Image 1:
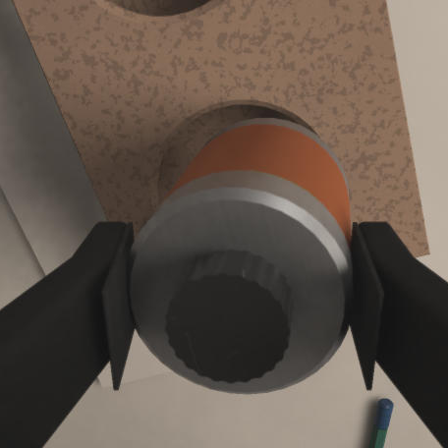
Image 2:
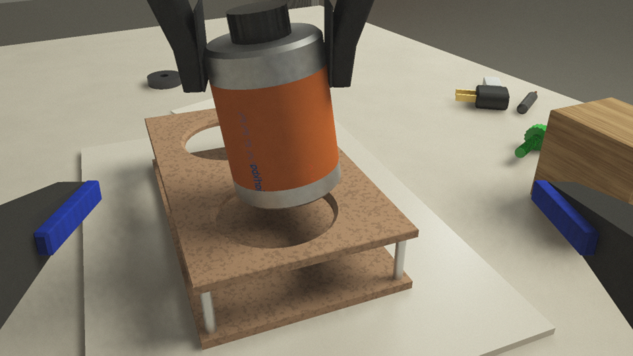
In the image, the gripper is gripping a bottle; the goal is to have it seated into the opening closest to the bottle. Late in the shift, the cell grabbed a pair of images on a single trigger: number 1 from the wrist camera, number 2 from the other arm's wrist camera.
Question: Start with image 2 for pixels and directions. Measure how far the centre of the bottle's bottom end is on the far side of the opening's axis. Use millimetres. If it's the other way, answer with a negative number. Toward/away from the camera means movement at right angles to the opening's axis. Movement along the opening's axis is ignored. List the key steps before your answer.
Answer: Image 2: leading end at x=288, y=183, opening at x=274, y=209
Image 1: leading end at x=266, y=198, opening at x=243, y=193
Let g be the gap along the axis, d the offset away from image 2's camera, and s the offset to the right in image 2
s ≈ 7.3 mm
In image 2 it looks 12.0 mm out along the axis: 0.83 g + 0.55 d - 0.01 s = 12.0
In image 1 it looks 1.5 mm out along the axis: 0.36 g - 0.93 d + 0.02 s = 1.5
Solving: g = 12.3 mm, d = 3.3 mm
=> 3.3
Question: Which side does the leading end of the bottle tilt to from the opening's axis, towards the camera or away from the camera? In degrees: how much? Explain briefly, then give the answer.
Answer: Leading end at x=288, y=183
50 mm back along its center line: x=270, y=85
If it were straight, that would be at x=285, y=85
The difference has a component of 2.0 px away from the camera
At about 0.8 px/mm, that's 2.0 / 0.8 = 2.5 mm
Its tail end leans asin(2.5 / 50) = 3° that way, so its leading end points towards the camera
=> Towards, 3°
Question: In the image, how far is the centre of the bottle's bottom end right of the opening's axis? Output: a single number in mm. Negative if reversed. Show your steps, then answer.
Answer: Leading end at x=288, y=183, opening at x=274, y=209
Gap along the axis ≈ 12.3 mm
Pushed straight in, it lands at x=289, y=204
Its miss has a component of 14.8 px right
Scale that way ≈ 2.02 px/mm
Offset = 14.8 / 2.02 = 7.3 mm
=> 7.3
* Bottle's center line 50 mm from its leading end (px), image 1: x=247, y=262
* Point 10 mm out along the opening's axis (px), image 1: x=243, y=204
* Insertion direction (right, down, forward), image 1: [0.00, -0.49, 0.87]
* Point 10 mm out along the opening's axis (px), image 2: x=274, y=191
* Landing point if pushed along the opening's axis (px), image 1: x=265, y=184
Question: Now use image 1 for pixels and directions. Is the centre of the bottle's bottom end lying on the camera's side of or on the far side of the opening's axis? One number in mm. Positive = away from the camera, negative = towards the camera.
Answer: -2.8
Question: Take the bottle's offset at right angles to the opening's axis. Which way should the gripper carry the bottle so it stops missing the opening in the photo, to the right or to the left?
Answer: It should carry it to the left.
